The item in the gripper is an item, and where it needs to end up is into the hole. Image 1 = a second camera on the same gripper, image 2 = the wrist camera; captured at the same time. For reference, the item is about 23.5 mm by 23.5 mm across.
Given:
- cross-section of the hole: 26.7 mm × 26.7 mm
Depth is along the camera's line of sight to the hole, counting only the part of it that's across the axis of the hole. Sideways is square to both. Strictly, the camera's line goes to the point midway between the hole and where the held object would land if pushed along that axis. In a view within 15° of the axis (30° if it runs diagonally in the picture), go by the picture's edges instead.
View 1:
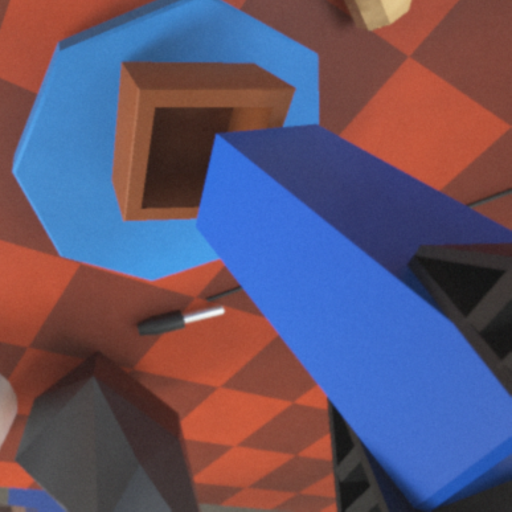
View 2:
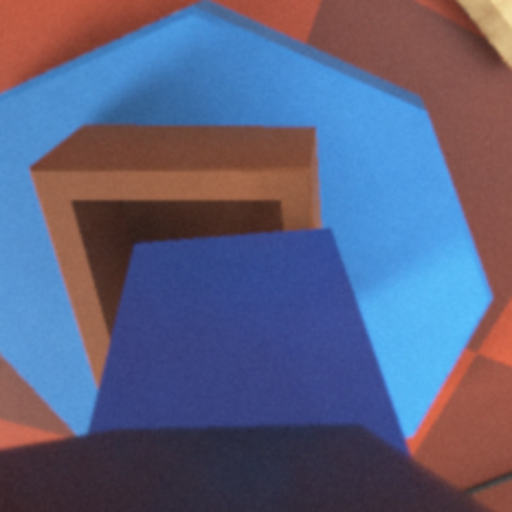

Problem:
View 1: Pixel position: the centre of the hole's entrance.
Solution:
[202, 161]
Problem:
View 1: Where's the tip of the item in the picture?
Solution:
[250, 175]
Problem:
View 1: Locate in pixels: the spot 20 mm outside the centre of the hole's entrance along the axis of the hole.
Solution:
[237, 210]
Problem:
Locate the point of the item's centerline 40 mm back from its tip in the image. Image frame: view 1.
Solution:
[417, 318]
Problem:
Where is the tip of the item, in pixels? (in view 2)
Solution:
[248, 314]
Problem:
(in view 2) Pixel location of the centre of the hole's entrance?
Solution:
[193, 289]
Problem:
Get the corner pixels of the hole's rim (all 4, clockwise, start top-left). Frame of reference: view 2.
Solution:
[70, 199], [280, 199], [295, 364], [117, 368]
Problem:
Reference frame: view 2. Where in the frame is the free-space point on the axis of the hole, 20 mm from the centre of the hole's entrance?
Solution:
[160, 371]
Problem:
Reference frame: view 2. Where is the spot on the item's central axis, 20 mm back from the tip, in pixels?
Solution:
[255, 405]
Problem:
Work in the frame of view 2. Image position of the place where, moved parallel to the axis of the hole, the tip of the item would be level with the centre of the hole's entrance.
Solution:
[254, 288]
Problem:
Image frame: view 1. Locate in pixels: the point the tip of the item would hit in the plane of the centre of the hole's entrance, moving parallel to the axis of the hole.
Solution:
[237, 160]
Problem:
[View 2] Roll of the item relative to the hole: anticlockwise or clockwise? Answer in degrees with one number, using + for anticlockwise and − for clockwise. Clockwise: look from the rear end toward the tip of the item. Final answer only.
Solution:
1
